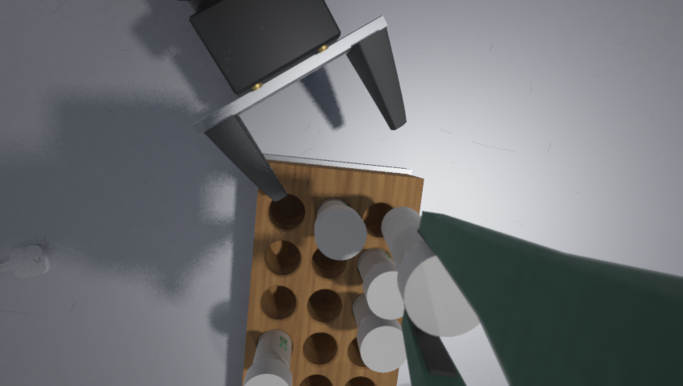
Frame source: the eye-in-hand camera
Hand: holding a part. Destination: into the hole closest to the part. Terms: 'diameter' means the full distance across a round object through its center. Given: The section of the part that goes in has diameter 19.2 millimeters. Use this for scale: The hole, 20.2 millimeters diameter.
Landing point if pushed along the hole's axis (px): [385, 212]
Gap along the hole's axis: 36.0 mm
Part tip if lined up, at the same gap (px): [395, 236]
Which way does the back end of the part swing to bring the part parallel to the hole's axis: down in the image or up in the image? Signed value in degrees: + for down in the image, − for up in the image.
-1
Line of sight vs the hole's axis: 16°
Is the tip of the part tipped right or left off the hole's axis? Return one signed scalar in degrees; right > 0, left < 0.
5
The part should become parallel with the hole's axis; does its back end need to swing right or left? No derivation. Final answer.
Right
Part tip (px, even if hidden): [401, 226]
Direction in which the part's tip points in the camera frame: [0.00, -0.15, 0.99]
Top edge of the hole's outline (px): [380, 202]
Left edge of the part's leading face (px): [383, 226]
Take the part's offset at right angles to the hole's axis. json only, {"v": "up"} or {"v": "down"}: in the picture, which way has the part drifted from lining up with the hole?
{"v": "up"}
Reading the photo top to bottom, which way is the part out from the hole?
Toward the top
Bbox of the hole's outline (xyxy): [362, 202, 398, 238]
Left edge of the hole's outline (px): [362, 221]
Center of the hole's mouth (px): [380, 220]
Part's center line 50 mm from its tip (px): [425, 262]
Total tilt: 5°
